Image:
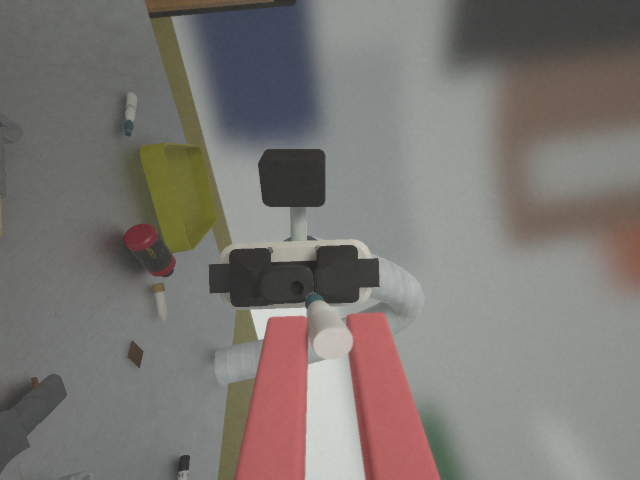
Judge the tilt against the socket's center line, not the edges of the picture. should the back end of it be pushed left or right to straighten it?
left

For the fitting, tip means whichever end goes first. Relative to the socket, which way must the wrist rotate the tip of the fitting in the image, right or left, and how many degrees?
Right, 7 degrees

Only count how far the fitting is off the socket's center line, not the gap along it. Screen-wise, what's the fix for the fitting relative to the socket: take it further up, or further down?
Take it further up on the screen.

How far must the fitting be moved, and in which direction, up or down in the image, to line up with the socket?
3.3 mm up

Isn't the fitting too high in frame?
No

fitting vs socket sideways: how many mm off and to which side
8.1 mm, right

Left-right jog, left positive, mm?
8.1 mm

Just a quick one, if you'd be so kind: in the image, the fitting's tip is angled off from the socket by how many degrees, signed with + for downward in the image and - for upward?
-3°
